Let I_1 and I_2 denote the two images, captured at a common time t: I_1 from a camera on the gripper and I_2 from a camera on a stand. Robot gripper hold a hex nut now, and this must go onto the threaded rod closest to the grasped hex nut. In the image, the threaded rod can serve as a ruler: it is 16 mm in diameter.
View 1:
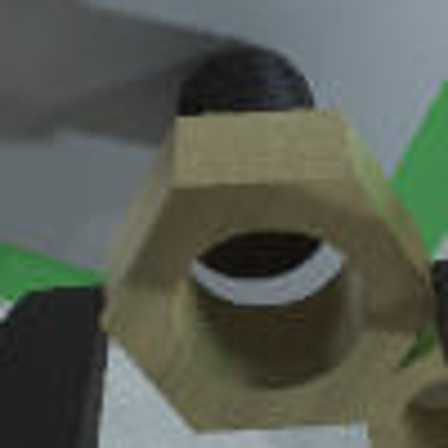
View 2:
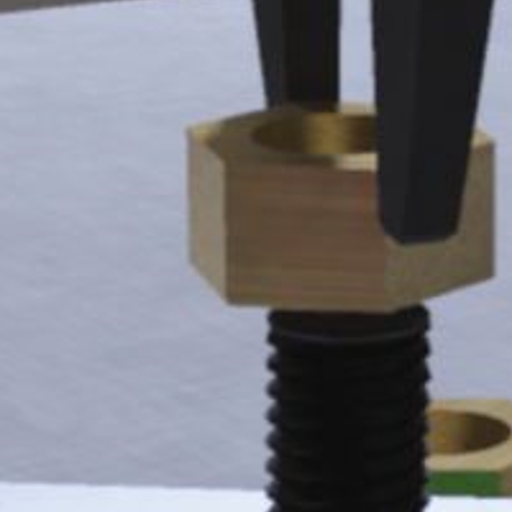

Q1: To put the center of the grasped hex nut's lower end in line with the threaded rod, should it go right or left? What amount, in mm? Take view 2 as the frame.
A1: Right, 1 mm
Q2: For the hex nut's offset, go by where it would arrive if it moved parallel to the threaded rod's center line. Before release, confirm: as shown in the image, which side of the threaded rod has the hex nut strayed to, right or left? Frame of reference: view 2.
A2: Left
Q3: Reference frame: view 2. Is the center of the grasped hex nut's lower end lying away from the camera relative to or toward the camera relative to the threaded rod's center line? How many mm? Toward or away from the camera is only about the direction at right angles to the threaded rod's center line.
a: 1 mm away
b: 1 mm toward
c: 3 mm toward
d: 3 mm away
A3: a
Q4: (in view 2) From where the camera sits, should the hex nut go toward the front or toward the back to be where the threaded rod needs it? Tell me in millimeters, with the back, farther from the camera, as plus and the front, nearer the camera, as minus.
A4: -1 mm
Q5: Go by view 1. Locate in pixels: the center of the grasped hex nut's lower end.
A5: (265, 232)
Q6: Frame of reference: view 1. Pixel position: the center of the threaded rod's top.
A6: (254, 218)
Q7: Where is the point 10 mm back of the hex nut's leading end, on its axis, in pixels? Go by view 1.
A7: (269, 290)
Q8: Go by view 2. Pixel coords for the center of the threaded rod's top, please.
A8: (349, 310)
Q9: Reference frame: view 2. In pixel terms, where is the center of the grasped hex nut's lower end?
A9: (341, 272)
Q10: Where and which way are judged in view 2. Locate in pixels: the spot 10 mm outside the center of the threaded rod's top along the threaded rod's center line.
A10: (349, 208)
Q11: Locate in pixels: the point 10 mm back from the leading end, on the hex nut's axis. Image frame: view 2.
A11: (340, 170)
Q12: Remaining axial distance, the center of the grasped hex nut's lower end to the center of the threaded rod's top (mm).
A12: 4 mm
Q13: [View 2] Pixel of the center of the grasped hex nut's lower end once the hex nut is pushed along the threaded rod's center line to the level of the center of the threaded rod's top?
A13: (341, 308)
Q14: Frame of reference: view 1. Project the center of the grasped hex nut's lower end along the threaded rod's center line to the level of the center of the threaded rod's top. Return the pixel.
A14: (263, 214)
